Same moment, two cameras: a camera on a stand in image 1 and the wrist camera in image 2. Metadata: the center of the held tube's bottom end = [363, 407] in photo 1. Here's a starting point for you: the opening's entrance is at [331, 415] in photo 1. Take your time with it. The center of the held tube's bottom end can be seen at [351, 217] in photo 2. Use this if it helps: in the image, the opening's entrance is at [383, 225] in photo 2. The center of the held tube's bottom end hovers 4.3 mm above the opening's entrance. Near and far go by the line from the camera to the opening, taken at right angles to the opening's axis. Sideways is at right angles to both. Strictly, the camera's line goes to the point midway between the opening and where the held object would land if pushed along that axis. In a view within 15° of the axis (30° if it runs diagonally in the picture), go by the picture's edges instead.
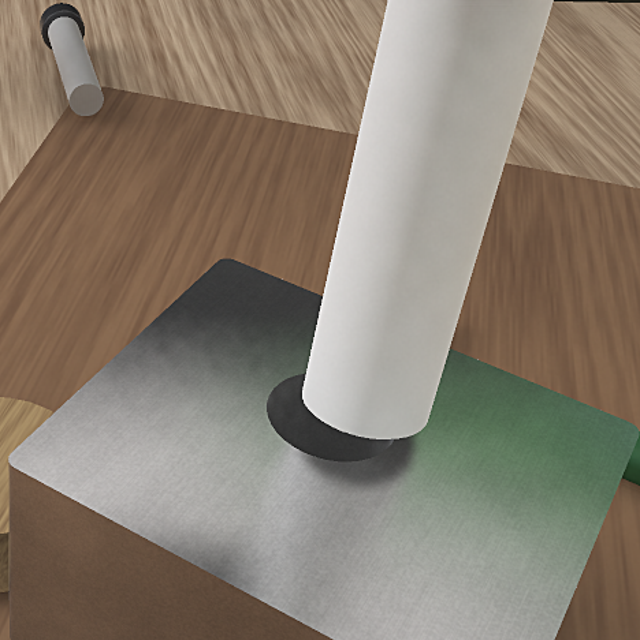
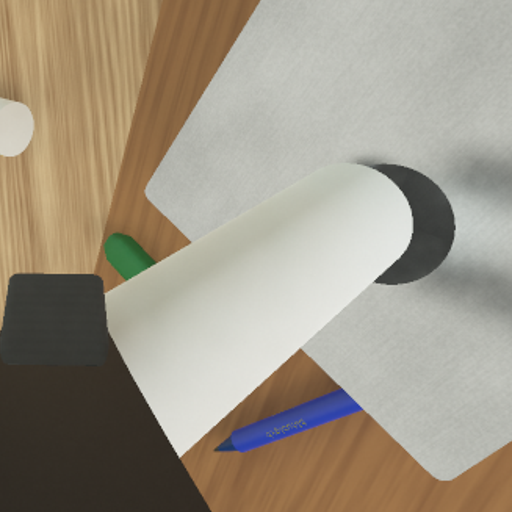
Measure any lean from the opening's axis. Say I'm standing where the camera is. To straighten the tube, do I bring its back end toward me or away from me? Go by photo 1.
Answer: Toward

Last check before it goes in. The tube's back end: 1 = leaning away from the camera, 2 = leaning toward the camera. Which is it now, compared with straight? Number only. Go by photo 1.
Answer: 1

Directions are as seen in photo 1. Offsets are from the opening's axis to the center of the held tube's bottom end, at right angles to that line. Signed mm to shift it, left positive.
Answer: 6.4 mm
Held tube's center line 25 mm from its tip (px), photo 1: [389, 309]
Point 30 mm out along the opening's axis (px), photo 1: [360, 311]
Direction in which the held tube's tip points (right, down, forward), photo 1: [-0.09, 0.84, 0.53]
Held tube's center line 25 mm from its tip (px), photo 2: [302, 252]
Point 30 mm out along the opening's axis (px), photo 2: [333, 246]
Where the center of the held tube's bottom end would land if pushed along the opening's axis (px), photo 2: [357, 214]
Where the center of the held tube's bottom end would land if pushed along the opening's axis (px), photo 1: [359, 421]
